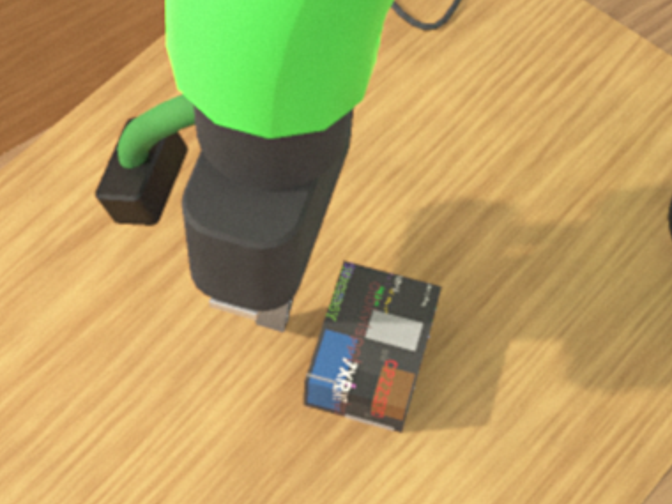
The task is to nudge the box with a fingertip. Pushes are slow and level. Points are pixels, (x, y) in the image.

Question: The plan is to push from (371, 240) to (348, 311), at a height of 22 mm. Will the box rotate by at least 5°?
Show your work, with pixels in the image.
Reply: In the image, it goes mostly down.
The center of mass is at (372, 346). Projected to the push's height, it's at (373, 341).
The push's line passes left of the center of mass.
Pushing down, left of the center of mass, turns it counterclockwise.
Answer: Yes
